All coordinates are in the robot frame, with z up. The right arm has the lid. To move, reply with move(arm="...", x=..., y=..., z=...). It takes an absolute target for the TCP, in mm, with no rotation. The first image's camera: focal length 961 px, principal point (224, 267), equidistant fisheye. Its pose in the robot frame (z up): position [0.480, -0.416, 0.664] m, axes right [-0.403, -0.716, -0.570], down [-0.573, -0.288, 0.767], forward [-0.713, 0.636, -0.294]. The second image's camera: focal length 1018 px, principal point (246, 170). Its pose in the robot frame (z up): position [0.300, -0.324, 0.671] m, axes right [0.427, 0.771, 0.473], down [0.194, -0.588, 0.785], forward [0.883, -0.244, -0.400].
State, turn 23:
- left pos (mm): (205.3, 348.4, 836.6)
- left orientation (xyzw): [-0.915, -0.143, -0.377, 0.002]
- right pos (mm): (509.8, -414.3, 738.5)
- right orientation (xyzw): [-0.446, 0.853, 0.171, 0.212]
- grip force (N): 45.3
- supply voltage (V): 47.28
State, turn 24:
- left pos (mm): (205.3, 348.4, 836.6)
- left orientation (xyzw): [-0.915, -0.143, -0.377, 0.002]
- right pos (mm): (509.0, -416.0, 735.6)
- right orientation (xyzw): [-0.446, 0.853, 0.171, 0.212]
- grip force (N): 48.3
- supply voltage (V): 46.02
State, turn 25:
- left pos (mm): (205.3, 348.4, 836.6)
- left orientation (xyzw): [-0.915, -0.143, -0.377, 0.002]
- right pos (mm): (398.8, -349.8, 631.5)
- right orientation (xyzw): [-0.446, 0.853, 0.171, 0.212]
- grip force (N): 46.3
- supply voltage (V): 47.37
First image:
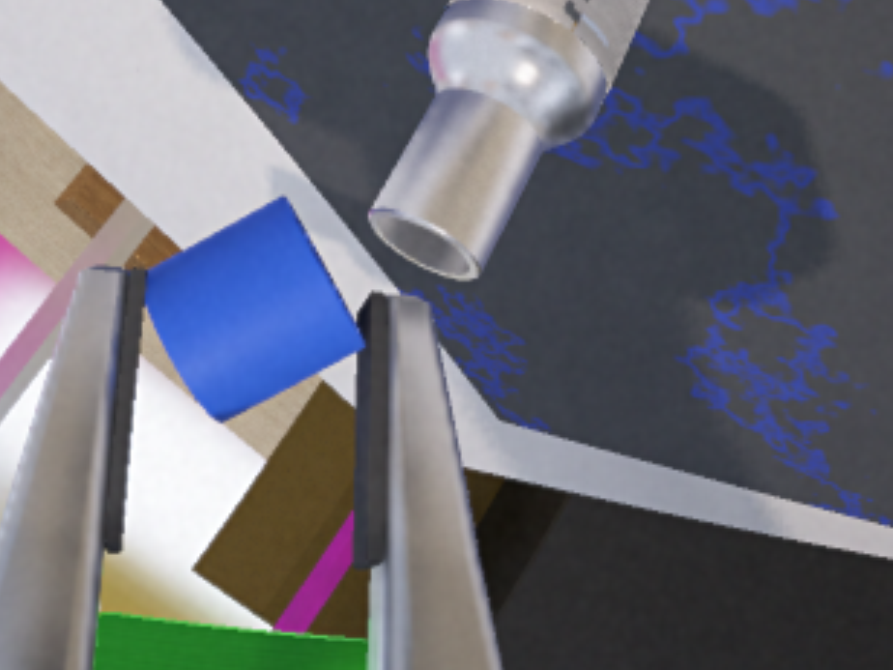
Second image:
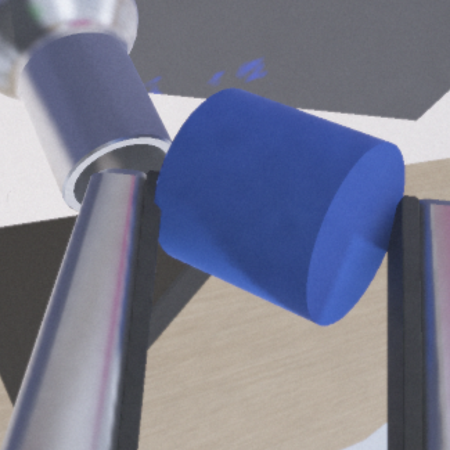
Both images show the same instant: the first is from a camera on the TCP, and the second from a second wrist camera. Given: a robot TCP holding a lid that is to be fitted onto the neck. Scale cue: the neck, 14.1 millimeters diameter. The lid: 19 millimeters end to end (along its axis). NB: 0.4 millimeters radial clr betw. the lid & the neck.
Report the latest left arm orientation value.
[-0.915, -0.143, -0.377, 0.002]
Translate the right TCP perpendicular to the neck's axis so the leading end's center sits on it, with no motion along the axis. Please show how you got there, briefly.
Now at (398.8, -349.8, 631.5)
Move by (-0.4, -9.4, -0.1)
x: 398.8 - 0.4 = 398.4
y: -349.8 - 9.4 = -359.2
z: 631.5 - 0.1 = 631.4
Answer: move(arm="right", x=398.4, y=-359.2, z=631.4)
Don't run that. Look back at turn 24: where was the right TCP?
(509.0, -416.0, 735.6)
